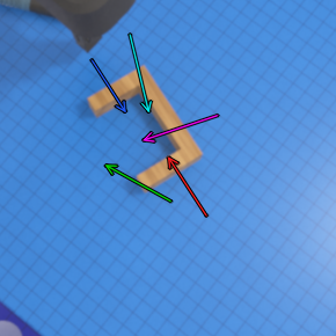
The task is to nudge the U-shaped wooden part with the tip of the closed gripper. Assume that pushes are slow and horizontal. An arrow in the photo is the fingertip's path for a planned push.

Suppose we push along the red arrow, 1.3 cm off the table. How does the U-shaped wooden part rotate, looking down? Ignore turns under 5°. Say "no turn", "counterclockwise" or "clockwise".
no turn
